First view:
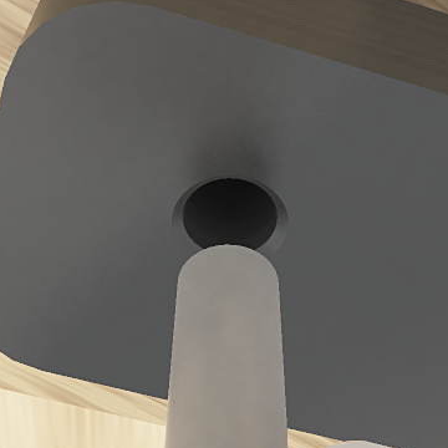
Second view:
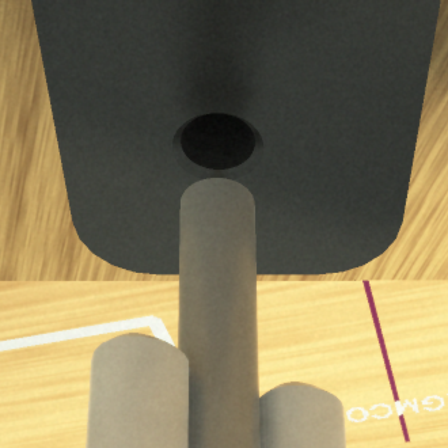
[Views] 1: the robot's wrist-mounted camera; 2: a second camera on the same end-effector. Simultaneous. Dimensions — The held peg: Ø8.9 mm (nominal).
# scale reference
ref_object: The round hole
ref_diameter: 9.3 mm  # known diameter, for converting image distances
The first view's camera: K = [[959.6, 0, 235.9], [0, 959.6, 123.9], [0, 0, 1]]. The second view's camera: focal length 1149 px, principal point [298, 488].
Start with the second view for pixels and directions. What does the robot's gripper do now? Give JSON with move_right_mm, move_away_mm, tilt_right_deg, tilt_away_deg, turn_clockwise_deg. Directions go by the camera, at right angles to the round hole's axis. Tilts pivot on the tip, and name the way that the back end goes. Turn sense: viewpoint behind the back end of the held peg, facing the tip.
{"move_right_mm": 0.1, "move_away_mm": -0.1, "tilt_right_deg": 0, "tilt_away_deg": 0, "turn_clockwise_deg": 0}
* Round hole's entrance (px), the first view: [229, 224]
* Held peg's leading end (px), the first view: [228, 285]
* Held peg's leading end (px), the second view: [217, 204]
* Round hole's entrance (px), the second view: [218, 148]
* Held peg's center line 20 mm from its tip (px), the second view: [217, 338]
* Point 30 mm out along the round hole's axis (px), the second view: [218, 343]
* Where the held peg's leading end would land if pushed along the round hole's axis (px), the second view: [217, 148]
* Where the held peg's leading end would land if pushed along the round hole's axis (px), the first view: [228, 223]
